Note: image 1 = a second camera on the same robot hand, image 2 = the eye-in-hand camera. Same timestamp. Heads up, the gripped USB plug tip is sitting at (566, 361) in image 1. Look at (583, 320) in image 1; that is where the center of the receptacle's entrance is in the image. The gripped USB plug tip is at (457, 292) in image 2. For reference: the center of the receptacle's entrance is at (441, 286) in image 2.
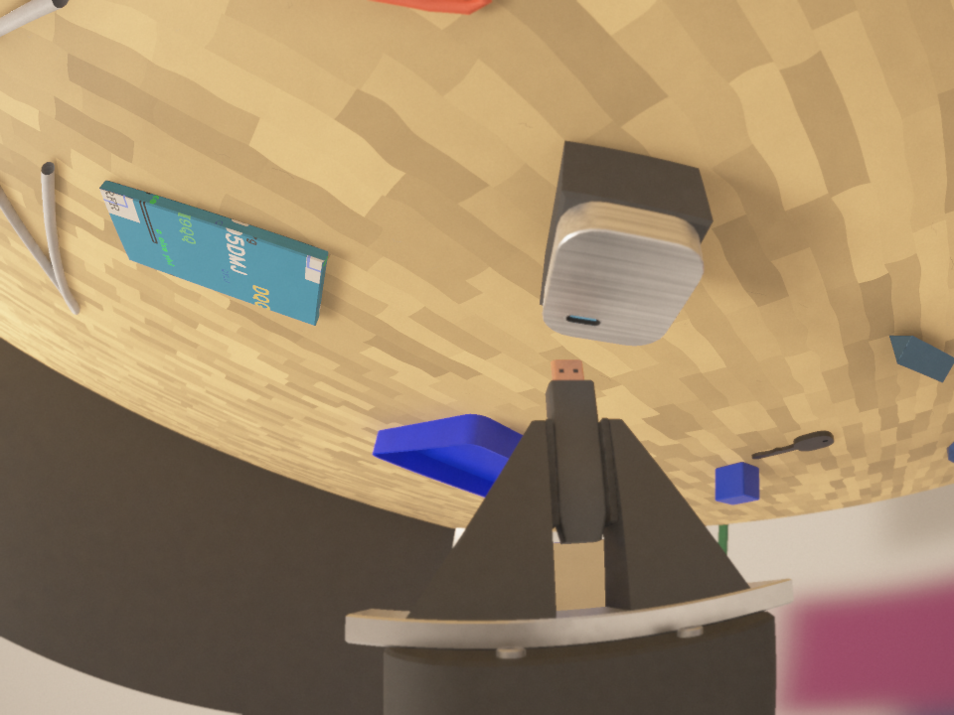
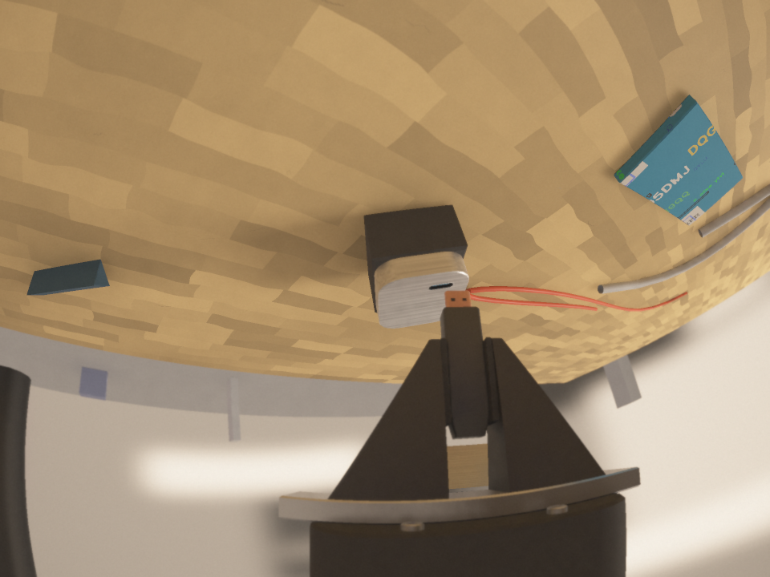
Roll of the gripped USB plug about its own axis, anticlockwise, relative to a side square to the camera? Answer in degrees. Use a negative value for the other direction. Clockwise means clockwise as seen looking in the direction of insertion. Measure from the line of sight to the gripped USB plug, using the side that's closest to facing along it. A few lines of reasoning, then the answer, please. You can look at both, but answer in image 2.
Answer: Across its tip, its midline runs from (444, 292) to (469, 292)
Square to the camera, that would run from (444, 293) to (469, 290)
So it's rolled about 13° clockwise
So: -13

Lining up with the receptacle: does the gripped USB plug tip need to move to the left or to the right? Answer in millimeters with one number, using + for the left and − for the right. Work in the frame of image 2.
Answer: 4.6

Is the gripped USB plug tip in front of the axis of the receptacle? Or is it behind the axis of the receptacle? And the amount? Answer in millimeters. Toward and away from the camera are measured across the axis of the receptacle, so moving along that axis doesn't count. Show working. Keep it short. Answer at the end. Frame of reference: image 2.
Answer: Image 2: tip at (457, 292), receptacle at (441, 286)
Image 1: tip at (566, 361), receptacle at (583, 320)
Let g be the gap along the axis, d the offset away from image 2's camera, and s the offset to the right in image 2
s ≈ 4.6 mm
In image 2 it looks 3.1 mm out along the axis: 0.89 g + 0.46 d - 0.01 s = 3.1
In image 1 it looks 10.7 mm out along the axis: 0.83 g - 0.56 d + 0.06 s = 10.7
Solving: g = 7.4 mm, d = -7.6 mm
So: in front, 7.6 mm

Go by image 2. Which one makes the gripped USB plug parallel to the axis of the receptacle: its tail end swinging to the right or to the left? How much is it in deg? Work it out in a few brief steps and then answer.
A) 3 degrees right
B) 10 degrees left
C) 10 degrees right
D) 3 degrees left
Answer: Tip at (457, 292)
30 mm back along its center line: (465, 384)
If it were straight, that would be at (482, 382)
The difference has a component of 17.4 px to the left
At about 3.49 px/mm, that's 17.4 / 3.49 = 5.0 mm
Its tail end leans asin(5.0 / 30) = 10° that way, so its tip points to the right
So: C
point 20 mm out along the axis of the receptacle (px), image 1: (578, 393)
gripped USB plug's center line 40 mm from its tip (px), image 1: (579, 519)
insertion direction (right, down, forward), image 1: [0.17, -0.87, 0.46]
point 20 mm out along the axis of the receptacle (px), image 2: (455, 339)
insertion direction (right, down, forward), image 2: [-0.17, -0.86, 0.48]
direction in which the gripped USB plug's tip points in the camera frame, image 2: [0.00, -0.88, 0.48]
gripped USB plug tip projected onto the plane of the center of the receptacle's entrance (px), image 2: (451, 272)
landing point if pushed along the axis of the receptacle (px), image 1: (568, 336)

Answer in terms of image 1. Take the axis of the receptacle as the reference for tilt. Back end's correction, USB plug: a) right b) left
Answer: b

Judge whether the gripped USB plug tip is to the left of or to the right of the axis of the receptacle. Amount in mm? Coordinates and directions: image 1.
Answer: left, 3.5 mm
